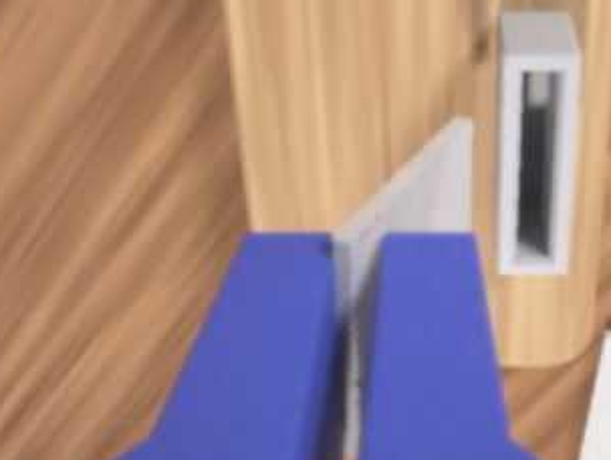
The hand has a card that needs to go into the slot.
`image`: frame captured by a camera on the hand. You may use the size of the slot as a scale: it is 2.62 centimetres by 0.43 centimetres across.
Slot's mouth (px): (536, 171)
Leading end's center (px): (462, 209)
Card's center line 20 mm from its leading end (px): (397, 290)
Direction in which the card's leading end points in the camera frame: [0.34, -0.37, 0.87]
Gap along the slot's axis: 3.2 mm
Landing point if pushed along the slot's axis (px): (462, 196)
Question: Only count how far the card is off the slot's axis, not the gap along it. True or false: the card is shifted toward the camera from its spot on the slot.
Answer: False
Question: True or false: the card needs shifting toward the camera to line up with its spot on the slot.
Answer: True
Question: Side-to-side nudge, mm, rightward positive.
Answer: 9.3 mm
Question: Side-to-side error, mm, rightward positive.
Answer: -9.3 mm
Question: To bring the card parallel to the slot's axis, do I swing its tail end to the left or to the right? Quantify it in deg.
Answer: 19° right
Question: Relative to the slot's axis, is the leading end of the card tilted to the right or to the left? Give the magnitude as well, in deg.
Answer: 19° right
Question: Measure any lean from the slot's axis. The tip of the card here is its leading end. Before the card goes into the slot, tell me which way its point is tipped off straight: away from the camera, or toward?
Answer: Away
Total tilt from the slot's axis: 21°
